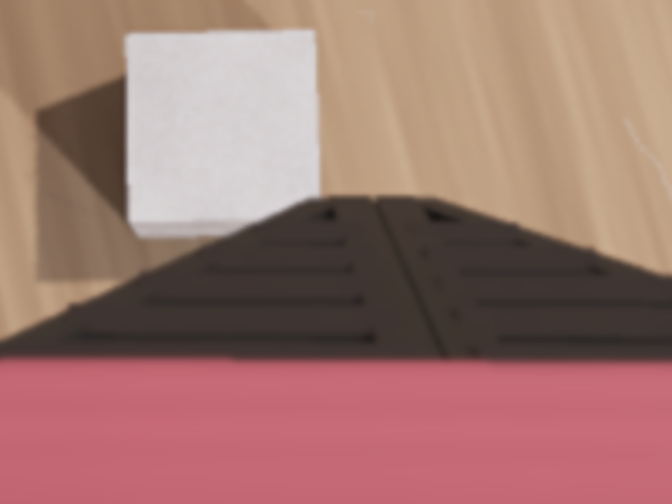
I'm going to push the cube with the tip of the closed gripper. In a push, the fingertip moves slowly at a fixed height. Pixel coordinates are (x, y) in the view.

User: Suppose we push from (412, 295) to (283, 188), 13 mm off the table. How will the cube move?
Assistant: It slides along with almost no turn.
